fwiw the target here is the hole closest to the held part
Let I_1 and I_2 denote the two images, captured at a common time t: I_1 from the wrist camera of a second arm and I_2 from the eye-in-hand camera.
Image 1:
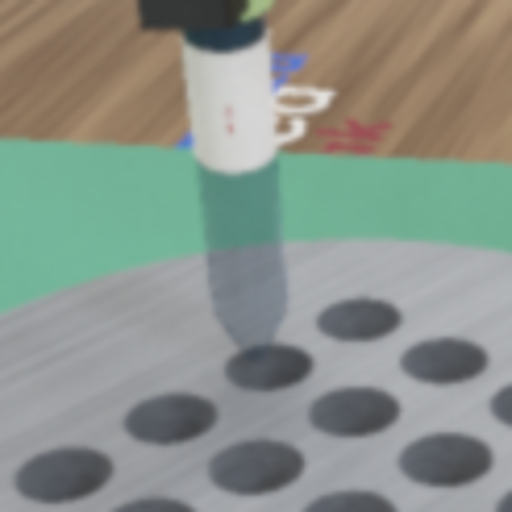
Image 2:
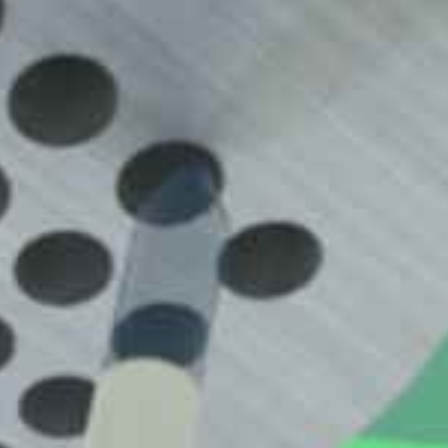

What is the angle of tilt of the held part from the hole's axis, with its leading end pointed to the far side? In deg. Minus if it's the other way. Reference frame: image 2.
0
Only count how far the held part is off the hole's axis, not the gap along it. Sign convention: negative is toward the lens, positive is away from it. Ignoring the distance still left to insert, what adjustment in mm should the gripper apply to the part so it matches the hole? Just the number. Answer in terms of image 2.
1.7
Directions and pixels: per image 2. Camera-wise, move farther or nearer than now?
Farther
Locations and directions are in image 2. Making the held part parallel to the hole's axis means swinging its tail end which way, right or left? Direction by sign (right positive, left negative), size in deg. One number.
9
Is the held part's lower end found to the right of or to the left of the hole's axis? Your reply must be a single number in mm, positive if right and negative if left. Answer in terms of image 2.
2.4
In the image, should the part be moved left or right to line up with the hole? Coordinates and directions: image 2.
Left
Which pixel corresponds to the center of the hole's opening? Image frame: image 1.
(269, 367)
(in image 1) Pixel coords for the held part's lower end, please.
(255, 355)
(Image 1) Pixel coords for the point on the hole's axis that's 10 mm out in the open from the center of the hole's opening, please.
(263, 296)
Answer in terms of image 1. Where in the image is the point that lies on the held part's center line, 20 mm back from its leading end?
(243, 227)
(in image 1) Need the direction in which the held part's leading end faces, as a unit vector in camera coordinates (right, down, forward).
[-0.04, 0.78, 0.62]
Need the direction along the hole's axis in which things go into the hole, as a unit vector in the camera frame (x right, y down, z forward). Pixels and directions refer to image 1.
[-0.01, 0.87, 0.49]
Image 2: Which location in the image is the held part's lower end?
(193, 170)
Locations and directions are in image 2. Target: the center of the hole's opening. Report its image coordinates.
(169, 184)
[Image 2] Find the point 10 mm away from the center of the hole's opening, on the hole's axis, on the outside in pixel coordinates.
(171, 249)
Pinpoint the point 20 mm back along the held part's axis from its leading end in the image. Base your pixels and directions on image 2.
(165, 309)
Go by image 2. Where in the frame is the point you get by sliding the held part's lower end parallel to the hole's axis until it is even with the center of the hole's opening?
(193, 168)
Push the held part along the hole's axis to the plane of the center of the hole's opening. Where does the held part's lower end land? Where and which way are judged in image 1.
(255, 358)
